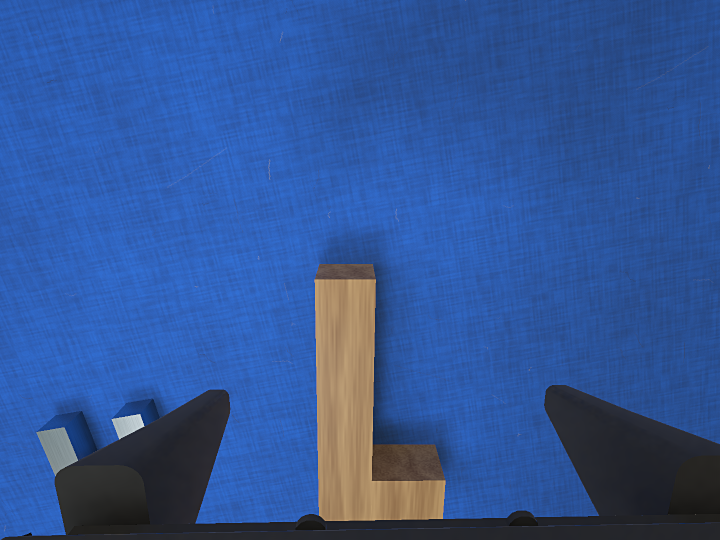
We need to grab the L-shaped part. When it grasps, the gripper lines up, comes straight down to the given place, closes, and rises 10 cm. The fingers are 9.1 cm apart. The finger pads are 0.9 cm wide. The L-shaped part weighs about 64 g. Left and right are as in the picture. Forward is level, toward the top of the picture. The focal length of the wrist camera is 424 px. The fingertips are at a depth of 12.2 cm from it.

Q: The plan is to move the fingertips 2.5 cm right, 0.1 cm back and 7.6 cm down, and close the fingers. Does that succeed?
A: No.

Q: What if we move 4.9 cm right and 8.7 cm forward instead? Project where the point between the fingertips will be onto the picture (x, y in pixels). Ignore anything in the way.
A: (601, 71)

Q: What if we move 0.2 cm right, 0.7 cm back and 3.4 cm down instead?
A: (385, 367)

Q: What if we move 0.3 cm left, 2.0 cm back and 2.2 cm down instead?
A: (373, 416)
